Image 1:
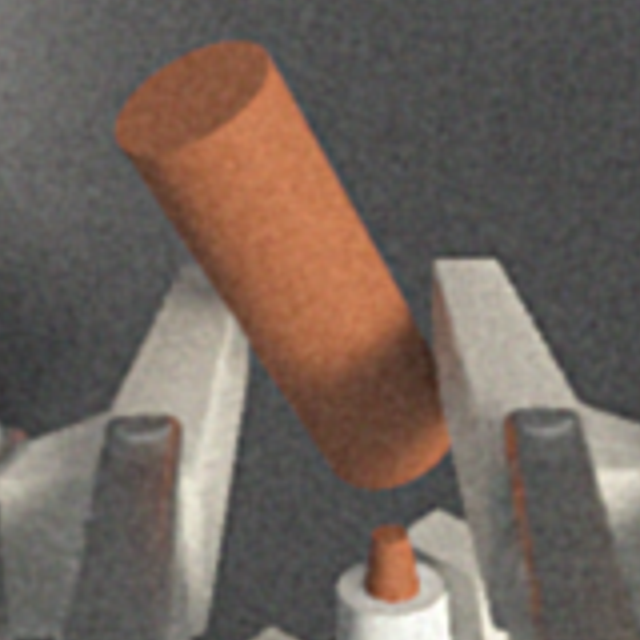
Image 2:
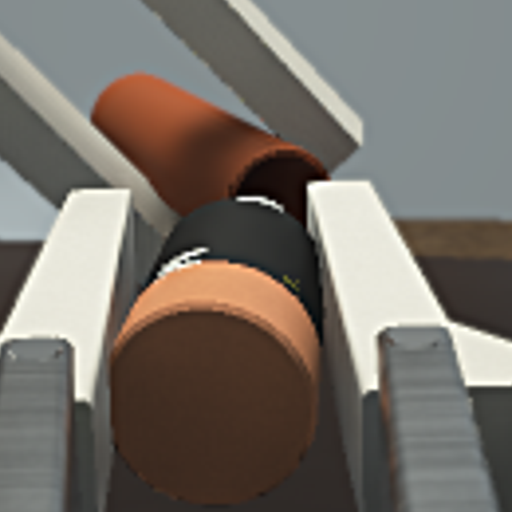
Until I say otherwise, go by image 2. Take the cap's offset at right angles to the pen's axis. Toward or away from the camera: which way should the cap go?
Toward the camera

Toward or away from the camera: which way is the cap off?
Away from the camera

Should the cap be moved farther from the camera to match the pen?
No

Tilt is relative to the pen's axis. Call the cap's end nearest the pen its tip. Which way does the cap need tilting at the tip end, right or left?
Left

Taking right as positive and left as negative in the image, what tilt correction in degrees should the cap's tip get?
-31°

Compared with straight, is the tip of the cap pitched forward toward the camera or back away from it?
The tip is pitched forward toward the camera.

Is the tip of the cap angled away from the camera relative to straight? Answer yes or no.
no

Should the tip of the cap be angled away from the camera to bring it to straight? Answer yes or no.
yes

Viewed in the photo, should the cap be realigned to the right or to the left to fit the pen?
Left
